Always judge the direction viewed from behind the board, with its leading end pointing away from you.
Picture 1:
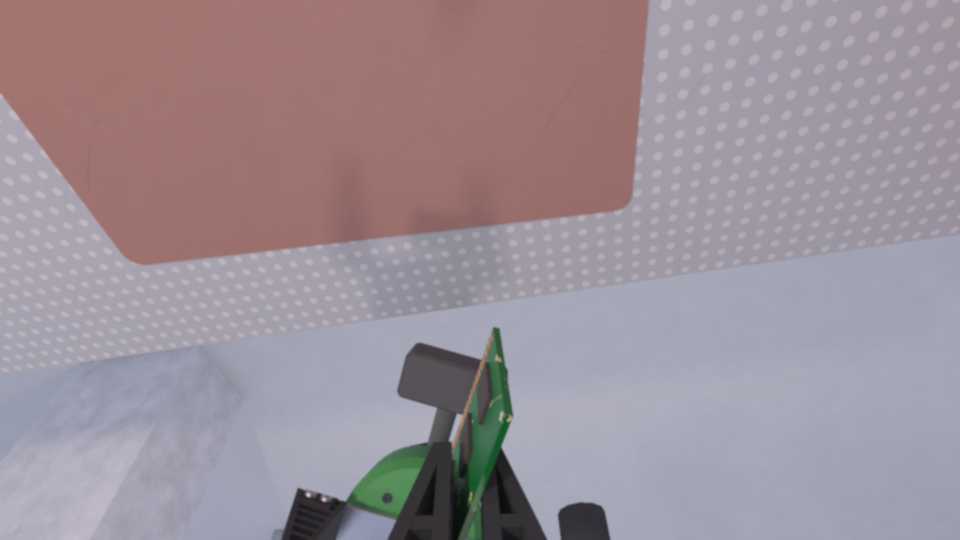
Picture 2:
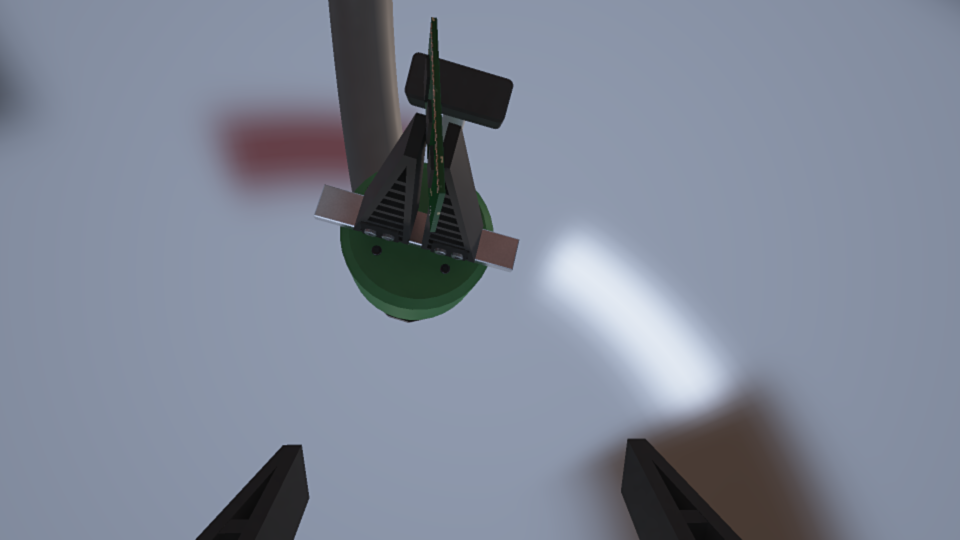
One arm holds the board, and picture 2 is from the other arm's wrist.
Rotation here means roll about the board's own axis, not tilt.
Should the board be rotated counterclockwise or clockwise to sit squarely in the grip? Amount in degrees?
counterclockwise, 17°
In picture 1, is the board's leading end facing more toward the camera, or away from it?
away
